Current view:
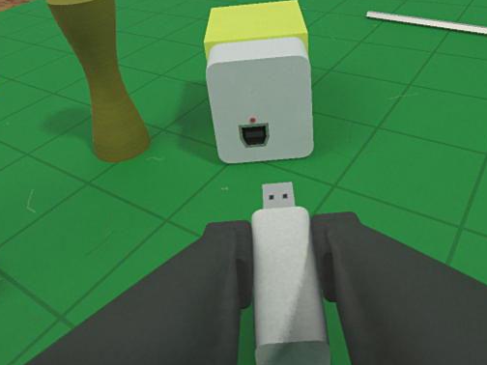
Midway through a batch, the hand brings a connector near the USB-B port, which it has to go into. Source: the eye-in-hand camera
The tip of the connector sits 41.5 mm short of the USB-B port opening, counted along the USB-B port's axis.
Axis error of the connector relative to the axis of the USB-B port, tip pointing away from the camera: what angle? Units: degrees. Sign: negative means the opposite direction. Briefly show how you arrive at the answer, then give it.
If it were straight, the connector would be seen about 41° from end-on
It's seen about 41° from end-on
Its back end leans 41 - 41 = 0°
Final answer: 0
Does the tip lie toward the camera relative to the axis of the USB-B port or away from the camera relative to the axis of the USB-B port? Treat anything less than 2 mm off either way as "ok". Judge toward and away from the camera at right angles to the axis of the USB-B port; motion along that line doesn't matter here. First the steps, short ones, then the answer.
Tip at [277, 192], USB-B port at [254, 135]
Gap along the axis ≈ 41.5 mm
Pushed straight in, it lands at [271, 115]
Its miss has a component of 19.4 px toward the camera
Scale that way ≈ 2.36 px/mm
Offset = 19.4 / 2.36 = 8.2 mm
Final answer: Toward
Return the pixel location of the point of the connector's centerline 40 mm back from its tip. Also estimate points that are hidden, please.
[290, 327]
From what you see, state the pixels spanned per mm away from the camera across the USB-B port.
2.3
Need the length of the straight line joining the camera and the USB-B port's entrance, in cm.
16.6 cm
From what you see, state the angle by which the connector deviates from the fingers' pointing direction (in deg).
24°
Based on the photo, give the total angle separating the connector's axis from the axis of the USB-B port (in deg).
0°
